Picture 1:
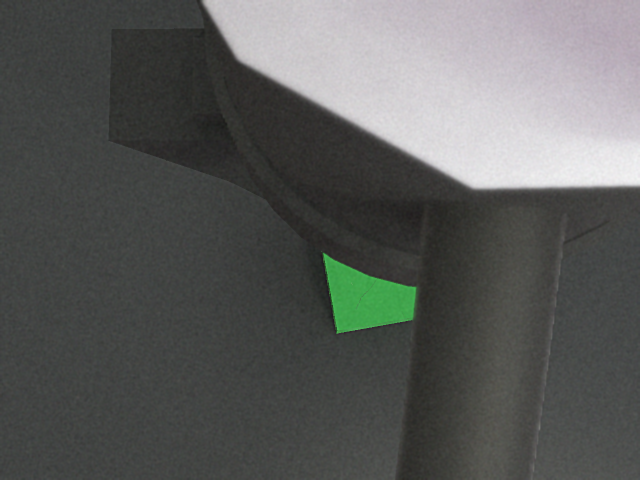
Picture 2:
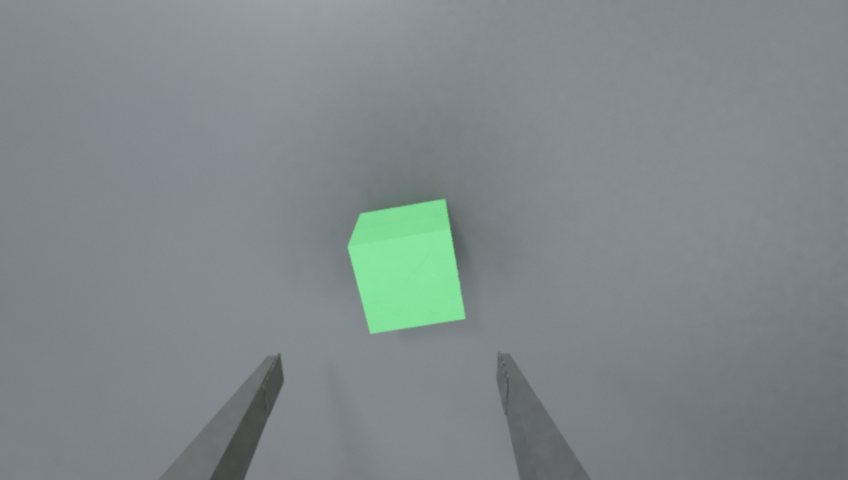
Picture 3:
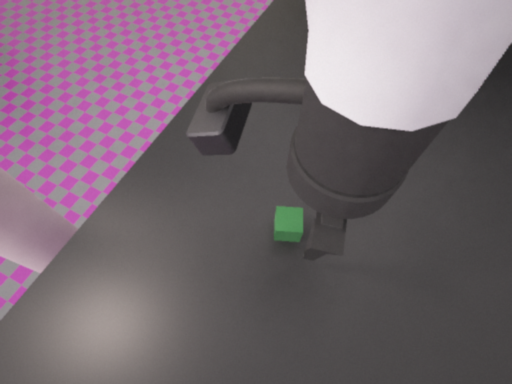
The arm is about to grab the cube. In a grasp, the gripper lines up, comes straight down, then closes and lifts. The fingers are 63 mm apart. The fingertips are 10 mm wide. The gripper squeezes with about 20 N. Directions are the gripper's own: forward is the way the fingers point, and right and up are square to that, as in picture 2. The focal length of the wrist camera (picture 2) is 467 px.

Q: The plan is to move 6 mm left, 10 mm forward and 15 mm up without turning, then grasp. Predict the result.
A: It's held firmly, and lifts cleanly.

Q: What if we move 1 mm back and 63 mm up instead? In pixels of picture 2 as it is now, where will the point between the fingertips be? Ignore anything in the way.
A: (381, 151)
